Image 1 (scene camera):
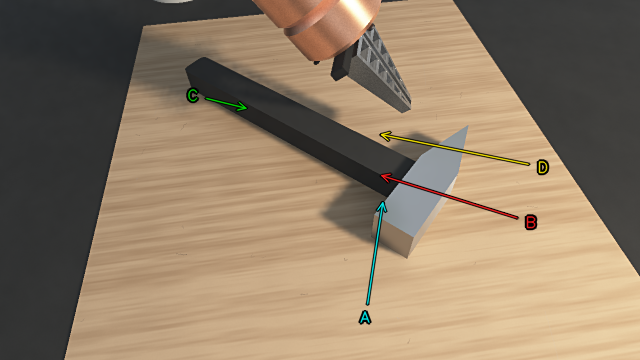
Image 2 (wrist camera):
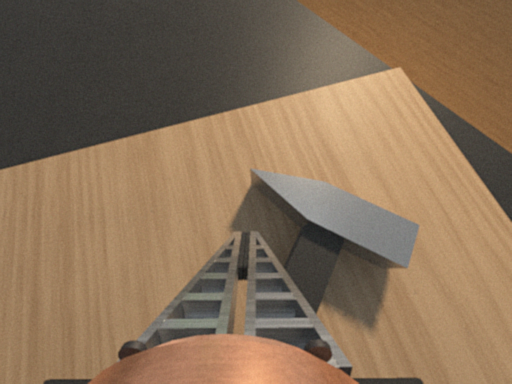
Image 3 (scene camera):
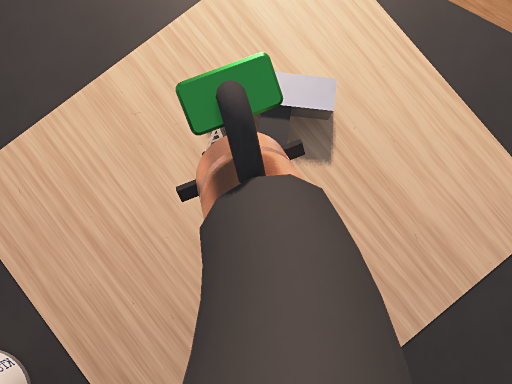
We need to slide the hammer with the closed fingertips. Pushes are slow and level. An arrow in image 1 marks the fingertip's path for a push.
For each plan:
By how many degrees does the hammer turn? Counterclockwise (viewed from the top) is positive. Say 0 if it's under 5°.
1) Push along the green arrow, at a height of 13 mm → 0
